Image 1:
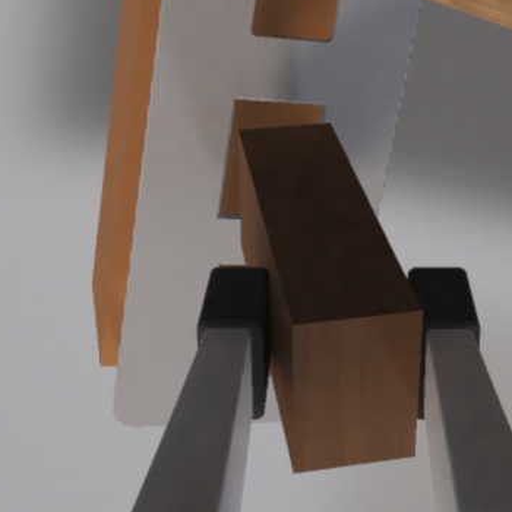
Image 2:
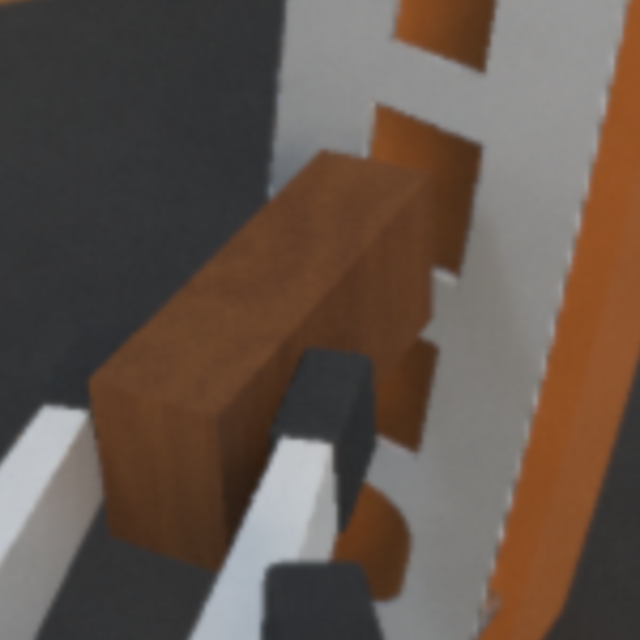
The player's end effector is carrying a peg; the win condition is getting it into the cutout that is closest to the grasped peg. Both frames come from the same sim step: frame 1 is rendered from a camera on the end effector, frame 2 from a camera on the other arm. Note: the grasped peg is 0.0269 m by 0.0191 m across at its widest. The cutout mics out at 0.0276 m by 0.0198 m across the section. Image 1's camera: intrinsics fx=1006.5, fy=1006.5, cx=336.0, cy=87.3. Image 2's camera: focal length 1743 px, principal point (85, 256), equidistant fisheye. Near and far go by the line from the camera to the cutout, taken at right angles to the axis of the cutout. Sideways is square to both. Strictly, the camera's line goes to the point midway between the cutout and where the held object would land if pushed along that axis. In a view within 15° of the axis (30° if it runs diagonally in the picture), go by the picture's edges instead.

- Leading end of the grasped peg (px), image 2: (378, 234)

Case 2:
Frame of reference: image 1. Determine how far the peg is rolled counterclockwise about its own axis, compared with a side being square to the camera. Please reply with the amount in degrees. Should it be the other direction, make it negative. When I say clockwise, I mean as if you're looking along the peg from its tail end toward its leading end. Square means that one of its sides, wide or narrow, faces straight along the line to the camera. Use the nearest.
-16
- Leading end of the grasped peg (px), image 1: (285, 184)
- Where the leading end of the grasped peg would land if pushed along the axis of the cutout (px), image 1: (272, 159)
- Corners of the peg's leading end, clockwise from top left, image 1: (237, 129), (330, 122), (329, 236), (241, 245)
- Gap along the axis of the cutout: 13 mm
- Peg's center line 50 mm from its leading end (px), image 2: (224, 408)
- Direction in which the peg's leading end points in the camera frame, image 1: [-0.20, -0.37, 0.91]
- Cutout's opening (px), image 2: (416, 194)
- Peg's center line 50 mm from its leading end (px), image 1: (333, 325)
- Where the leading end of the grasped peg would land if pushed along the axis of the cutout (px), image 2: (415, 196)

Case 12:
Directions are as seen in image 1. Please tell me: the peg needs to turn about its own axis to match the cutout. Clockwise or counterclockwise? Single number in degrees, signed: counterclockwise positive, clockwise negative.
-10

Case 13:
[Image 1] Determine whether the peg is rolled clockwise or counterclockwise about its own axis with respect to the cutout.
Counterclockwise
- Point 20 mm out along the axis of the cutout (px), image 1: (292, 201)
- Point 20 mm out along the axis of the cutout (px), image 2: (356, 255)

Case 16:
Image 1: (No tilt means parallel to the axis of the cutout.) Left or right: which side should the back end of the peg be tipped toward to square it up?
Right

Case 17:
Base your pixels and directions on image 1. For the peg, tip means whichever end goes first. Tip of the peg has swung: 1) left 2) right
2
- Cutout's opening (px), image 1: (271, 161)
